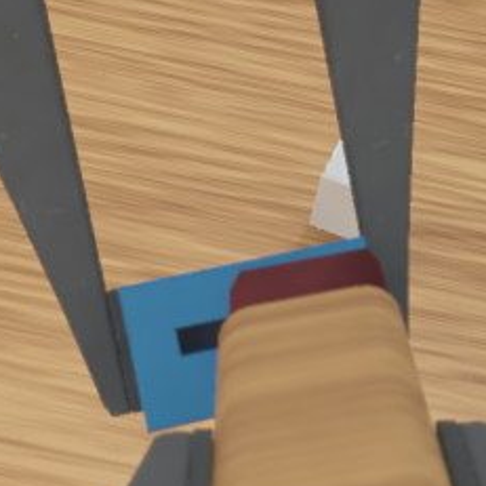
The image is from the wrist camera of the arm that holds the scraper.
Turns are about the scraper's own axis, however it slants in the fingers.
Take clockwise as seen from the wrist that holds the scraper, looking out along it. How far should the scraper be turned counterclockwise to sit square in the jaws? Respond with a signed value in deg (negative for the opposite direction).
-9

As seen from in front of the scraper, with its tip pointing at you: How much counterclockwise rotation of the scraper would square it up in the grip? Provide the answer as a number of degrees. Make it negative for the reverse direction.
9

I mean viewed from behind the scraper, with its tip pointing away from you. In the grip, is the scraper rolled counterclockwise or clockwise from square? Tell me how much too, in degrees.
counterclockwise, 9°
